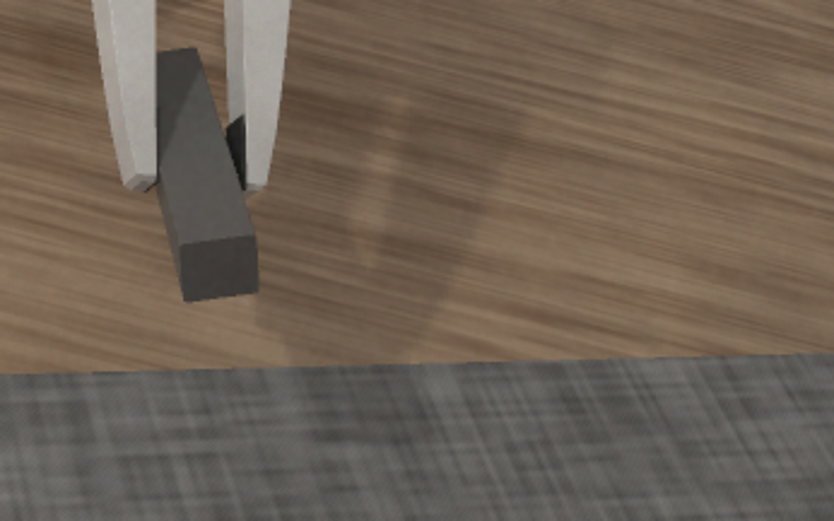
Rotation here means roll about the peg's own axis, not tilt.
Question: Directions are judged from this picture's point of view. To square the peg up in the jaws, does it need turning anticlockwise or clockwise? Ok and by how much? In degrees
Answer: 17° clockwise
